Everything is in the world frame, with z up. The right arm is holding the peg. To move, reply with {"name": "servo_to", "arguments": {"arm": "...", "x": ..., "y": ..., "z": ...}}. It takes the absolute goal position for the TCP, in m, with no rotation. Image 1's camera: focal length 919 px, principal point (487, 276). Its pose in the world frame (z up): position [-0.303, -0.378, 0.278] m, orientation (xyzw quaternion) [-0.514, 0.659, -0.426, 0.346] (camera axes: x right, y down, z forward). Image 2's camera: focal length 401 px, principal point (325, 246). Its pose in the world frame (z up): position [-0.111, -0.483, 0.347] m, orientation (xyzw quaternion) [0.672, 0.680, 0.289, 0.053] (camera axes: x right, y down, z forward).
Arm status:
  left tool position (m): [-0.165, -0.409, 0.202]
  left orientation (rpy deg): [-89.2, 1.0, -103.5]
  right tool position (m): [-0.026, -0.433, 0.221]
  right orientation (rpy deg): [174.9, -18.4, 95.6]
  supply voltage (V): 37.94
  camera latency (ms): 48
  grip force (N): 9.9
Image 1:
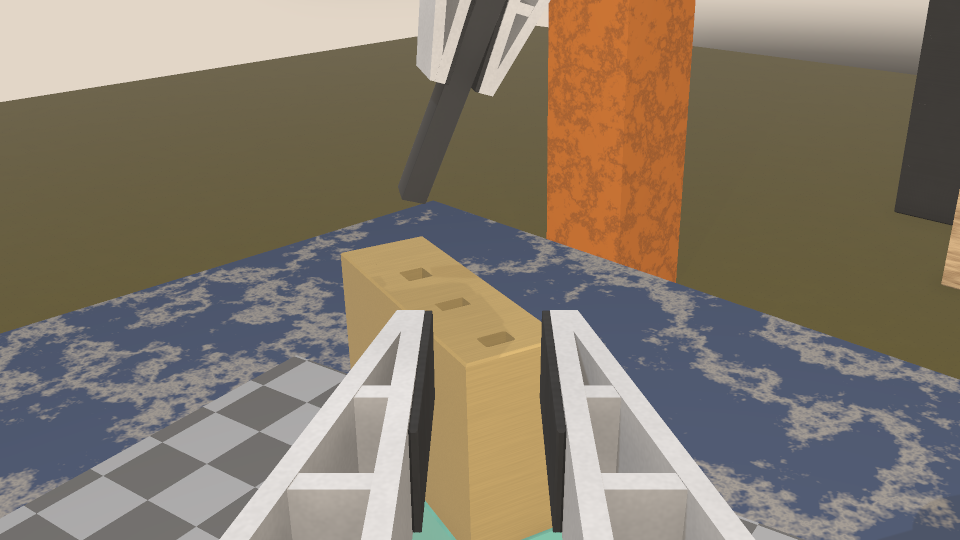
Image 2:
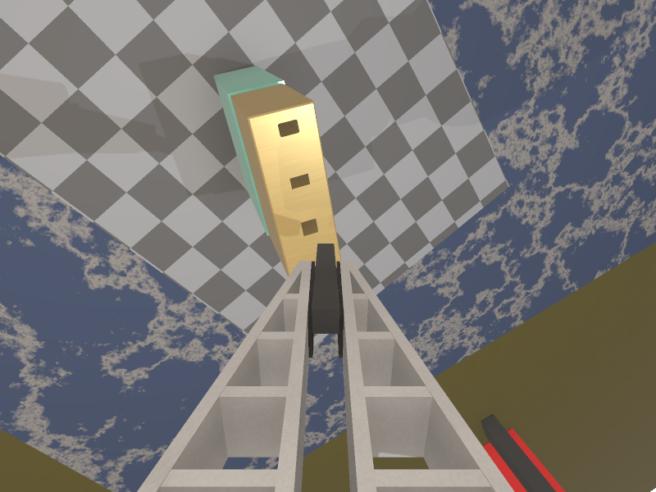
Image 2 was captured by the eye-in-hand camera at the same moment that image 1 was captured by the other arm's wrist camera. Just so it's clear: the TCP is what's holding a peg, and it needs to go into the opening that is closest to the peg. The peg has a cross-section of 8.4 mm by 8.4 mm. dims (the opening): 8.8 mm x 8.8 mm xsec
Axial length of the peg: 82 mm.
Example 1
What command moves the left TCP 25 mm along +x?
{"name": "servo_to", "arguments": {"arm": "left", "x": -0.140, "y": -0.409, "z": 0.202}}

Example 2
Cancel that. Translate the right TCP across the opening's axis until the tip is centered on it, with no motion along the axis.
{"name": "servo_to", "arguments": {"arm": "right", "x": -0.026, "y": -0.433, "z": 0.221}}
